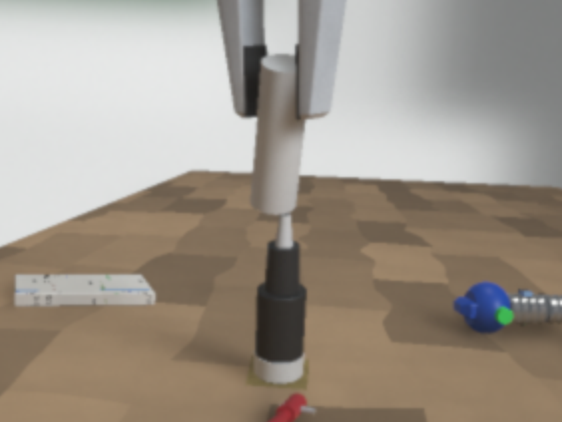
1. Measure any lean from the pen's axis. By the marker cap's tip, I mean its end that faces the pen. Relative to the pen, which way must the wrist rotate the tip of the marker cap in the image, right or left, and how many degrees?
Right, 3 degrees

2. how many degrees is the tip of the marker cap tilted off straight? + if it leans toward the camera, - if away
-10°

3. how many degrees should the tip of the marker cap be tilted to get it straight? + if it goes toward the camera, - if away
+10°

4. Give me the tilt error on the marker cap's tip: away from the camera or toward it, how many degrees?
Away from the camera, 10°

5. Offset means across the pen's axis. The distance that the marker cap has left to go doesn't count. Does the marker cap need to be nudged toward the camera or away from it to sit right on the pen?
Toward it

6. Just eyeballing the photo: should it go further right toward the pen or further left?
It should go further right.
